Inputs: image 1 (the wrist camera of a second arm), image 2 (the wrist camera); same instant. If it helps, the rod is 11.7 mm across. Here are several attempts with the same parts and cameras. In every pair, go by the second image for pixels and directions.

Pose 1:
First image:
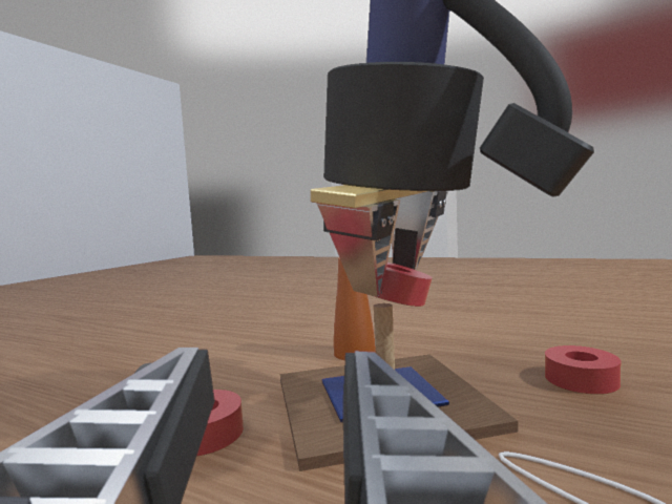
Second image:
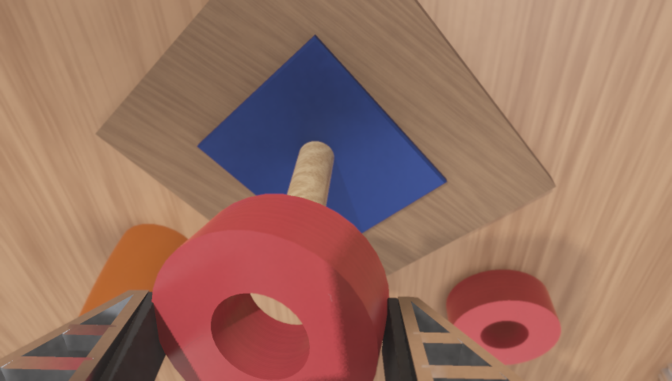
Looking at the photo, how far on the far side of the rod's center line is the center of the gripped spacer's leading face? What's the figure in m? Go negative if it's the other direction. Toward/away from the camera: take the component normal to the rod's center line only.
-0.0053

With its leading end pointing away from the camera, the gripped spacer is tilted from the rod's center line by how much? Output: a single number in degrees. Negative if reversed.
13
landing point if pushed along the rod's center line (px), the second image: (294, 262)
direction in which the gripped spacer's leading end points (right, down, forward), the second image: [0.23, -0.36, 0.91]
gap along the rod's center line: 0.0074 m

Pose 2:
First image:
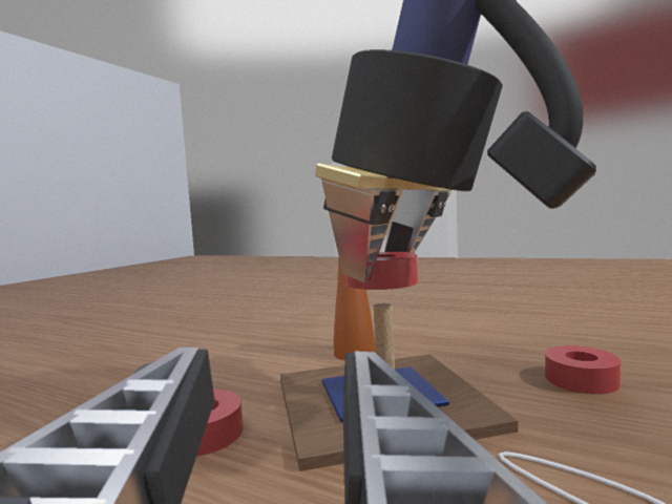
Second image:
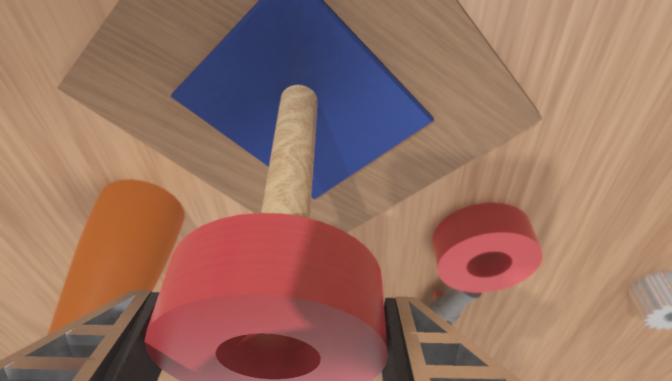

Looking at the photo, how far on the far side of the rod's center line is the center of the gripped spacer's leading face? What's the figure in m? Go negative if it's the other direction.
0.0000

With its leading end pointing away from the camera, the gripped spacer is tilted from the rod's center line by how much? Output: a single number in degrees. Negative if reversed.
0
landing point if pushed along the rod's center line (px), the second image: (283, 230)
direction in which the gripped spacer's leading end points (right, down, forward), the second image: [0.01, -0.71, 0.71]
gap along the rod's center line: 0.0140 m

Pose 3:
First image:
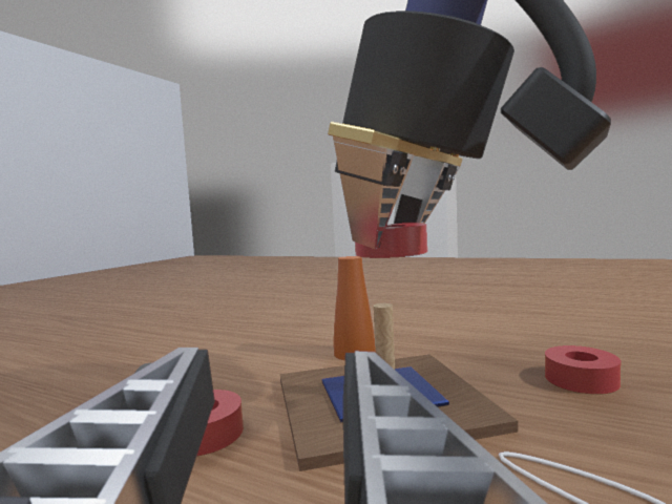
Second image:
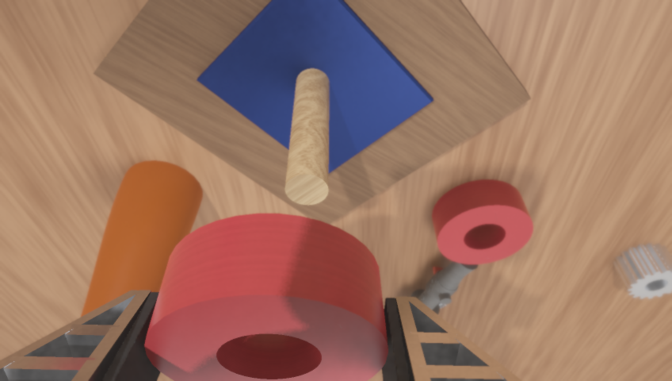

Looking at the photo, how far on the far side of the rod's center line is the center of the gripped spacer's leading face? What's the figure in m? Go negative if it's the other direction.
-0.0041

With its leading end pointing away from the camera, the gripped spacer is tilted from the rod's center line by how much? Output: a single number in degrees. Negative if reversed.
0
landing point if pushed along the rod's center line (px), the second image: (286, 177)
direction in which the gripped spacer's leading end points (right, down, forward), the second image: [-0.02, -0.71, 0.70]
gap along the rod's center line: 0.0317 m

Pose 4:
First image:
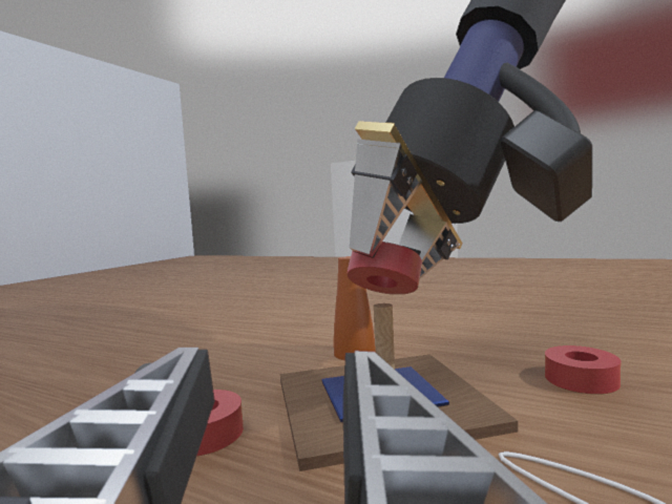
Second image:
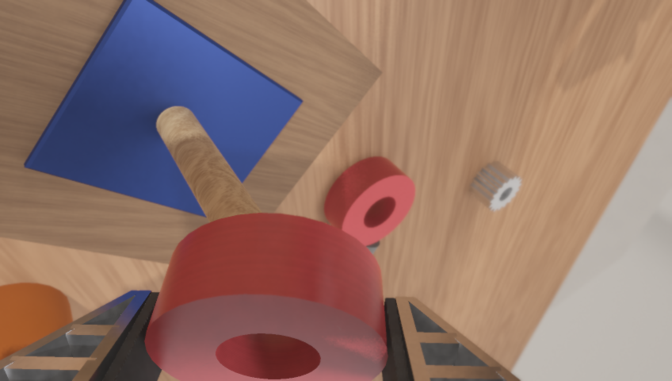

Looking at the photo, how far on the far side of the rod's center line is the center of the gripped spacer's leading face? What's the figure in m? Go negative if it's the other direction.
-0.0001
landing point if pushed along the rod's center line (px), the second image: (249, 236)
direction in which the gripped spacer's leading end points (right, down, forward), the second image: [0.01, -0.71, 0.71]
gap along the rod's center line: 0.0147 m
